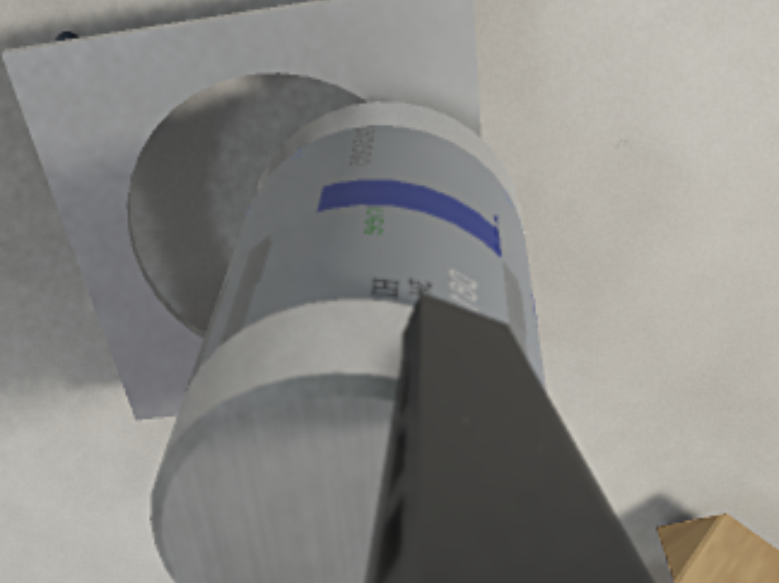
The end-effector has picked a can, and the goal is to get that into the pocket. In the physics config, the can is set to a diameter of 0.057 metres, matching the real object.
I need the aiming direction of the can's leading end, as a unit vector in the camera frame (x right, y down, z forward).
[0.08, -0.66, 0.75]
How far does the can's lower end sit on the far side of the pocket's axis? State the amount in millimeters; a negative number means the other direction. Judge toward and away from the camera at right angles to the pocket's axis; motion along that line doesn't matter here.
-2
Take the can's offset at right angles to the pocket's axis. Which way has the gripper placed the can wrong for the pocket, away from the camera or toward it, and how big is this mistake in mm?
Toward the camera, 2 mm.
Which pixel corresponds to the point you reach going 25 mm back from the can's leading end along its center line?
(379, 295)
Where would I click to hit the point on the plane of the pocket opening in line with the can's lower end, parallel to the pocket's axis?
(385, 231)
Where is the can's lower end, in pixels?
(385, 235)
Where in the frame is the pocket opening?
(282, 233)
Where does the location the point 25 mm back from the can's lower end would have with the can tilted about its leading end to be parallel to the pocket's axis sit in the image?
(386, 293)
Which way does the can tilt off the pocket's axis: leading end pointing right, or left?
right
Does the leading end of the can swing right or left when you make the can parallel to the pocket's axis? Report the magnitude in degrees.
3° left
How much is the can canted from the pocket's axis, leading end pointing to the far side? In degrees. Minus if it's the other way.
-1
